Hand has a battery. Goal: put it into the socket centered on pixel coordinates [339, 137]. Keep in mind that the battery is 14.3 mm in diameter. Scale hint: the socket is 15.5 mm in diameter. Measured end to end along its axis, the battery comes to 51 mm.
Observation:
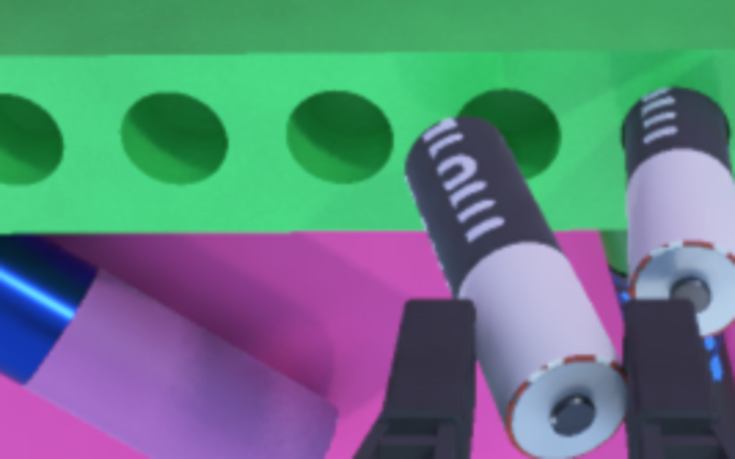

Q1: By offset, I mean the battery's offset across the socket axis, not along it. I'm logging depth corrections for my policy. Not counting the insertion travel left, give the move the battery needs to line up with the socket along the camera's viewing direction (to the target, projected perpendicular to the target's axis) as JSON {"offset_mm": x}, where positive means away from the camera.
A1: {"offset_mm": 6.2}
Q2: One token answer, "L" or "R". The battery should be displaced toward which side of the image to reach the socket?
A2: L
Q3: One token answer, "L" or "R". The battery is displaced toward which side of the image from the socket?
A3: R
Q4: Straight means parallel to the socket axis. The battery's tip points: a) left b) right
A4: a
